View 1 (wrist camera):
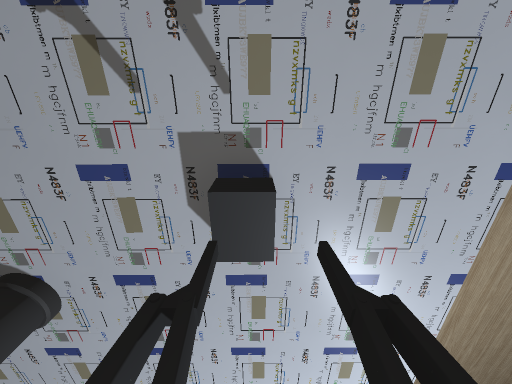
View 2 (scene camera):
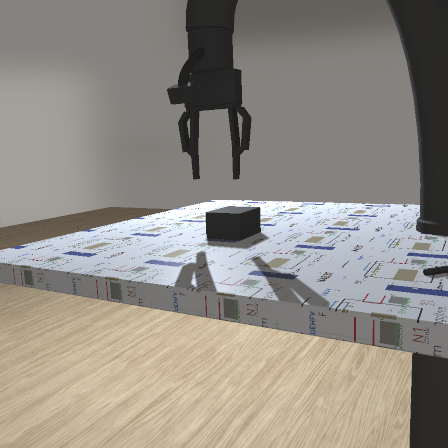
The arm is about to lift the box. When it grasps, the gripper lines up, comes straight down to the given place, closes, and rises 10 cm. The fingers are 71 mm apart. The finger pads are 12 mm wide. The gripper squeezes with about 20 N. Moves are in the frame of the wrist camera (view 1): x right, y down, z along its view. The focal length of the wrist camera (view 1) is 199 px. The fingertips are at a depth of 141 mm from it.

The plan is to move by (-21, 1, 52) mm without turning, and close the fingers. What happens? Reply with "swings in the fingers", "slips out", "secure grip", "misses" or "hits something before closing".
misses
